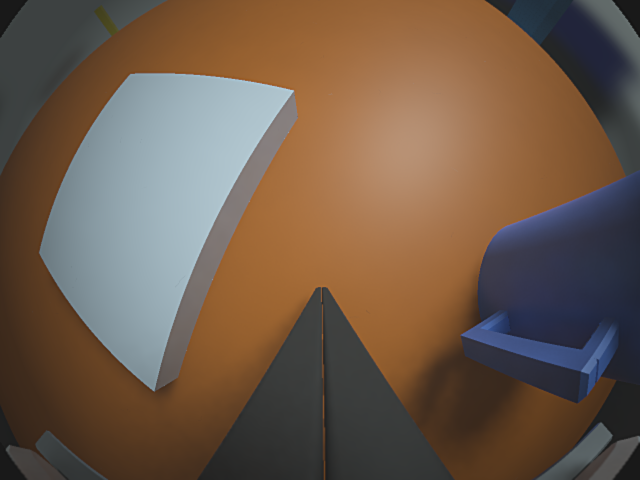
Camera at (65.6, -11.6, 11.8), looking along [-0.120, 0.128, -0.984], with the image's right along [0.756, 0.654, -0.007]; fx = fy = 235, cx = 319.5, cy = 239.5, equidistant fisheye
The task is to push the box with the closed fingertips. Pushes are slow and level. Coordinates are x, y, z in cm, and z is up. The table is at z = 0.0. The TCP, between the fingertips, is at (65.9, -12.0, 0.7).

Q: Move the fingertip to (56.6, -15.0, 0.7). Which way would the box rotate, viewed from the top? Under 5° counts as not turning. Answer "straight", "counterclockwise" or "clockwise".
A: straight

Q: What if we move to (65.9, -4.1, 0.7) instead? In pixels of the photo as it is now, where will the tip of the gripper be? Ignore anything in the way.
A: (415, 175)
